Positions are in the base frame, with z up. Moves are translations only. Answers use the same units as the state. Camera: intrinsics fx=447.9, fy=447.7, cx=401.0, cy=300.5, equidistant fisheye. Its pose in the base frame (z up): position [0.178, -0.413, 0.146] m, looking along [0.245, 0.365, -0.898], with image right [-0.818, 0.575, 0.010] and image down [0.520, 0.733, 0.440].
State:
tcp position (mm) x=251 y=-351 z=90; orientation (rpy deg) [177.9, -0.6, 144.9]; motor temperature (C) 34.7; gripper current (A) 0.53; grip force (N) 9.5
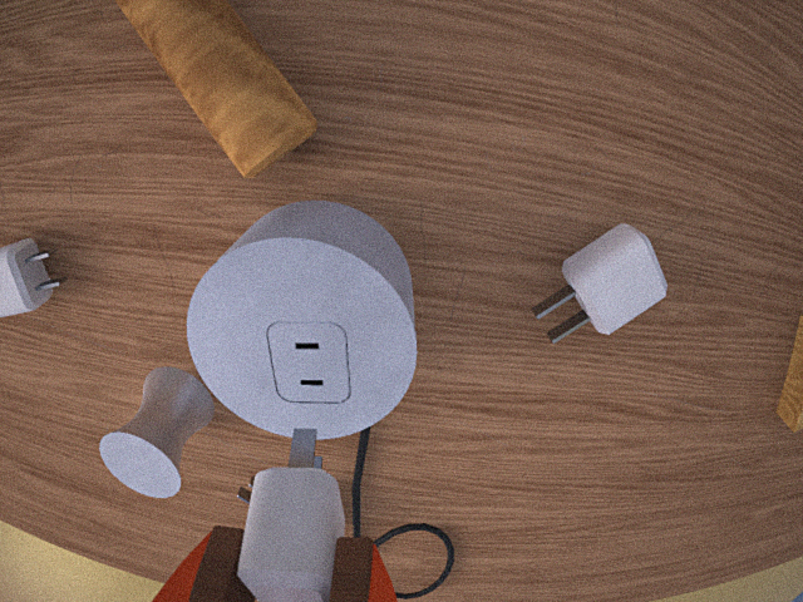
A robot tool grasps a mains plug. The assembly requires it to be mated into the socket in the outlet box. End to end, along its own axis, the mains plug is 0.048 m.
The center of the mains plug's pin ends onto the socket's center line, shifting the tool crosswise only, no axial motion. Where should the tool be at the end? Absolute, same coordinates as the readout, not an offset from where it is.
x=241 y=-365 z=90

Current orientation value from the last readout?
[177.9, -0.6, 144.9]

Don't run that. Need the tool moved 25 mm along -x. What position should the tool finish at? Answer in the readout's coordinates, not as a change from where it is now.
x=226 y=-351 z=90
